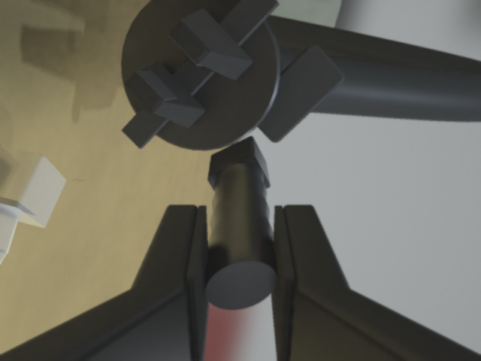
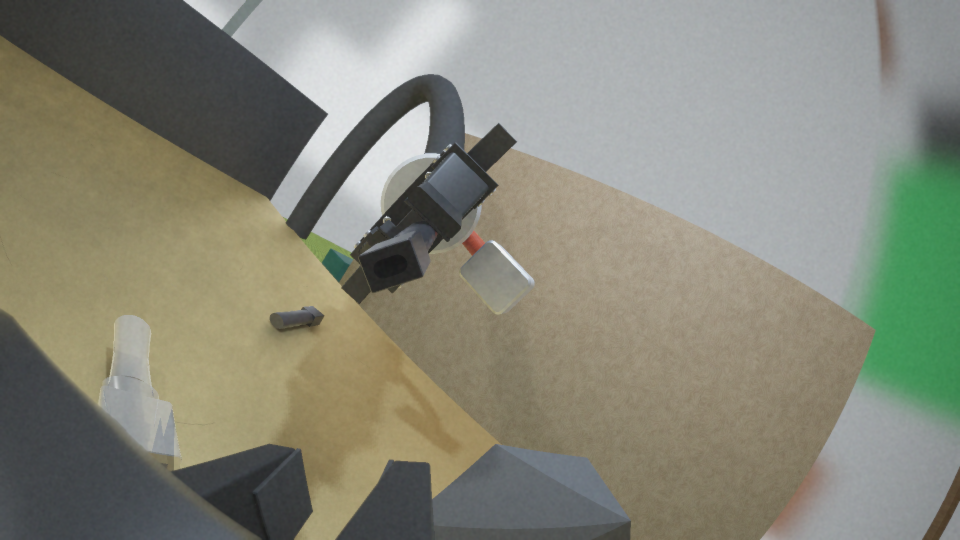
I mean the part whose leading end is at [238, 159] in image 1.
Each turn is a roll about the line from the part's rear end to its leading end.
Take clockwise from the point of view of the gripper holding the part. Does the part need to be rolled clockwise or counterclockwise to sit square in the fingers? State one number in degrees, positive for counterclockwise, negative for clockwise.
-27
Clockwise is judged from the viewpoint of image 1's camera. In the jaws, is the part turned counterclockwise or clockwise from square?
Counterclockwise
